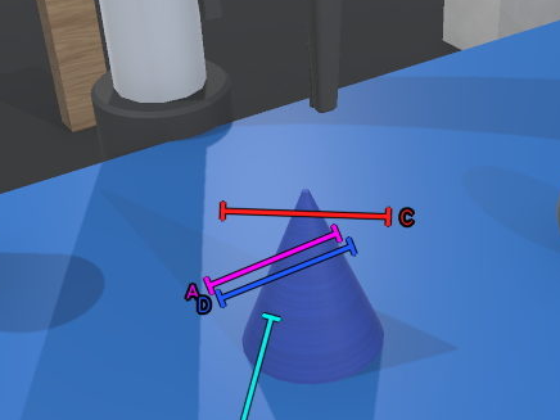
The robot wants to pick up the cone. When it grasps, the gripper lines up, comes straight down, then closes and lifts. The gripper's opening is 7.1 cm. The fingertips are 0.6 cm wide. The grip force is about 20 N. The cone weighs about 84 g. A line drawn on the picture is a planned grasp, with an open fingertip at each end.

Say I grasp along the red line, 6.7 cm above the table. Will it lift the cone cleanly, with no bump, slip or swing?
Yes
